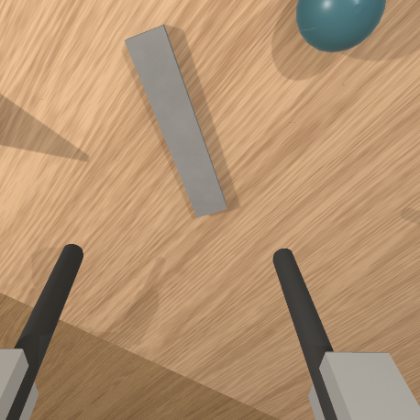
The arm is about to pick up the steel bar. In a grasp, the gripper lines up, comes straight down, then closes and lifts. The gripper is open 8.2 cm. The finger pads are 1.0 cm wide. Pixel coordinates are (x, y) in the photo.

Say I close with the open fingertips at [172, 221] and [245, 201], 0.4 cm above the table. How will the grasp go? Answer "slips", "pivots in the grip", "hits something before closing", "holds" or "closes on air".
slips
